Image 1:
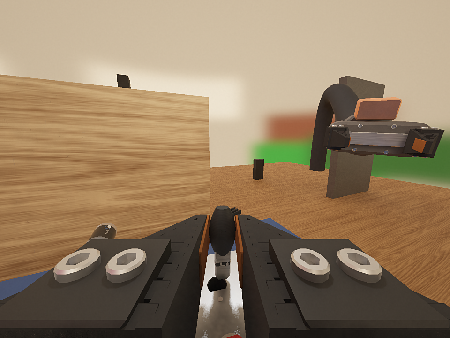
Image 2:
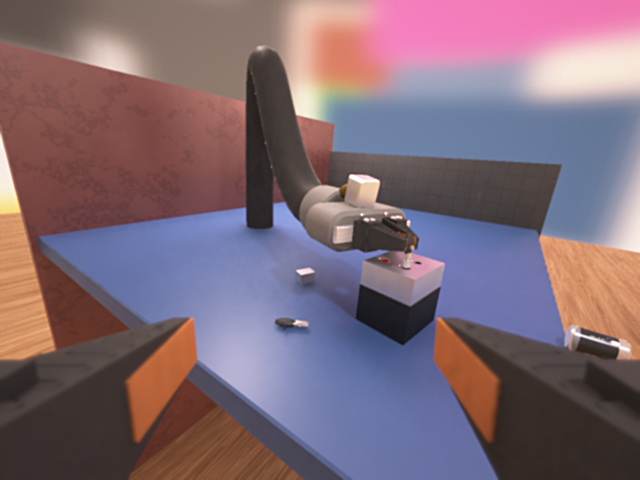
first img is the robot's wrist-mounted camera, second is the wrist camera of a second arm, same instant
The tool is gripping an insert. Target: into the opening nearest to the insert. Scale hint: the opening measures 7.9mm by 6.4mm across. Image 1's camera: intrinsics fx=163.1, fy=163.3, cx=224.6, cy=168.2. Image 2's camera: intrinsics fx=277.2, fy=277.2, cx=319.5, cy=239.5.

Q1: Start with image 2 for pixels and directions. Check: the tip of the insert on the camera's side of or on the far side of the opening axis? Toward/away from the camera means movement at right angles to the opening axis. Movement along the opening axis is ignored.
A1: Camera's side
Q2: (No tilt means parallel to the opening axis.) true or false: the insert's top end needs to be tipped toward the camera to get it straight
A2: true
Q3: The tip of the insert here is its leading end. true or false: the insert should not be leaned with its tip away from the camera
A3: false
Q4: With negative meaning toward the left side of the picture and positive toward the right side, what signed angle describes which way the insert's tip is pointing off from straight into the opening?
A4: +4°
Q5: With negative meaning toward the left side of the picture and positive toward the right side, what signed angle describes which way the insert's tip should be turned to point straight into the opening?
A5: -4°
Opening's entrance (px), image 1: (217, 284)
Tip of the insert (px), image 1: (222, 276)
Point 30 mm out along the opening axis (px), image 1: (216, 220)
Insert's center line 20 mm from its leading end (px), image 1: (222, 238)
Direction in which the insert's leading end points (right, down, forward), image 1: [0.00, 0.96, 0.26]
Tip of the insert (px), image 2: (406, 267)
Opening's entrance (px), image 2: (406, 268)
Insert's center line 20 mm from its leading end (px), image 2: (408, 247)
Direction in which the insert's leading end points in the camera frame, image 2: [-0.02, 0.98, 0.22]
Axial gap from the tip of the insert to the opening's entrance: 1.9 mm
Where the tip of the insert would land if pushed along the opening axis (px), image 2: (406, 269)
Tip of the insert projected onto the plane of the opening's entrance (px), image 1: (222, 280)
